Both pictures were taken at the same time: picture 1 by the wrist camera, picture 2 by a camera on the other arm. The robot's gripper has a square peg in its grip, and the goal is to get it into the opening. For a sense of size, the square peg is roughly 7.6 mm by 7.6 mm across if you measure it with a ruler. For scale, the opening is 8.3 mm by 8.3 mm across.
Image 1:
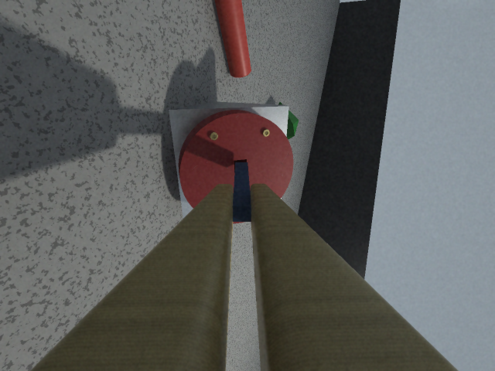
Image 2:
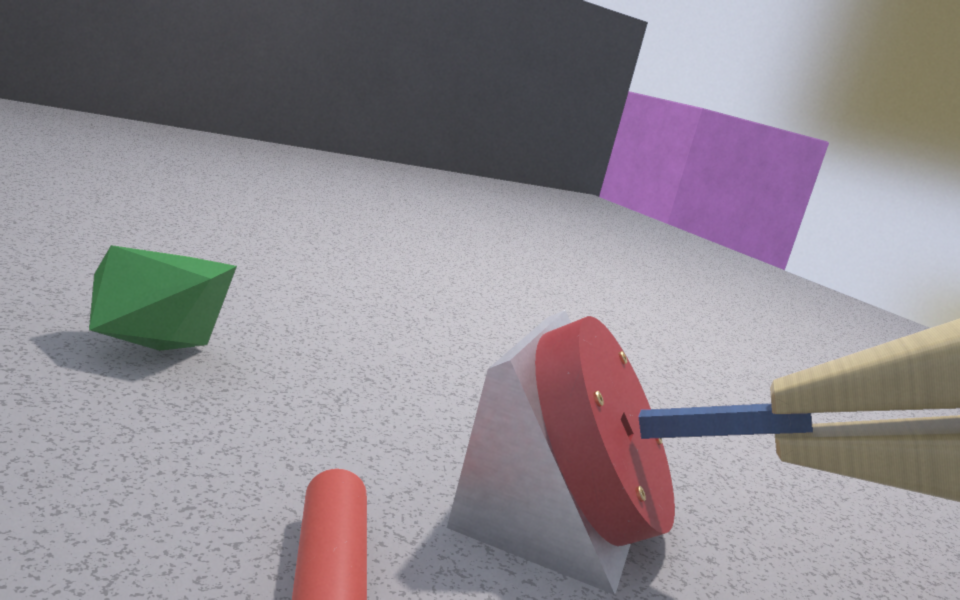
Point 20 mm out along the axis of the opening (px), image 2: [683, 407]
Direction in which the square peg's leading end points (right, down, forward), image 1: [-0.03, -0.43, 0.90]
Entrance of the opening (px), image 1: [240, 166]

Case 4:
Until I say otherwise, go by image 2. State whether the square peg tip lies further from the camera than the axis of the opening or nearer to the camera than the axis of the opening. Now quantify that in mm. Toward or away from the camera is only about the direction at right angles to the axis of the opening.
Nearer, 0.2 mm
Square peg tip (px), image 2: [641, 424]

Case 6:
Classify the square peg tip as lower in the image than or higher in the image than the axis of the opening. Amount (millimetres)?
Lower, 0.7 mm

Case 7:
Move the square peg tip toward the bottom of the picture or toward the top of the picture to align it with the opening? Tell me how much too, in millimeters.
Up, 0.7 mm
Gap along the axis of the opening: 4.8 mm
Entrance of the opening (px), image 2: [627, 426]
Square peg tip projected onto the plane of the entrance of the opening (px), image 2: [627, 428]

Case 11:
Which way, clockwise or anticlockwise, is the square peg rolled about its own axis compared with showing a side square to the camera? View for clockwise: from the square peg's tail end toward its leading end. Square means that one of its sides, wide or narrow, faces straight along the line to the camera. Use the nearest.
Anticlockwise

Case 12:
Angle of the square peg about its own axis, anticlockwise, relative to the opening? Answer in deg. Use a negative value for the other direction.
0
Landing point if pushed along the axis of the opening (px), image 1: [239, 165]

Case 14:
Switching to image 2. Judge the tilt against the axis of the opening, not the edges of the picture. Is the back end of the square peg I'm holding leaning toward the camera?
No.
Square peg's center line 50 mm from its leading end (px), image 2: [801, 417]
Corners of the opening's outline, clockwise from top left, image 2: [623, 411], [633, 433], [630, 442], [620, 419]
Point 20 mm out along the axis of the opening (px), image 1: [250, 177]
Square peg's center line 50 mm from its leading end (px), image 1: [241, 210]
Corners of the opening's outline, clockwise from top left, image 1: [234, 160], [246, 159], [246, 171], [234, 172]
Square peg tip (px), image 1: [241, 168]

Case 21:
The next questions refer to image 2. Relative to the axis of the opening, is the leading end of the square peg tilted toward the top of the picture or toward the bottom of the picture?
Up

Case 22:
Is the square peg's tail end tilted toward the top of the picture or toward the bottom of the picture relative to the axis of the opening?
Down

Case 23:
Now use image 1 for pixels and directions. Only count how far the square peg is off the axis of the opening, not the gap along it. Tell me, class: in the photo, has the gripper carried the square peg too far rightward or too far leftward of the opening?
It has carried it too far leftward.

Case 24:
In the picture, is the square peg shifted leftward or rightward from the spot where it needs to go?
It's shifted leftward.

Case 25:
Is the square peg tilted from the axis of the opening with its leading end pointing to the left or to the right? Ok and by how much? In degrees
Right, 17°

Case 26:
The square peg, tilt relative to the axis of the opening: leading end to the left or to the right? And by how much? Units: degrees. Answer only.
Right, 17°
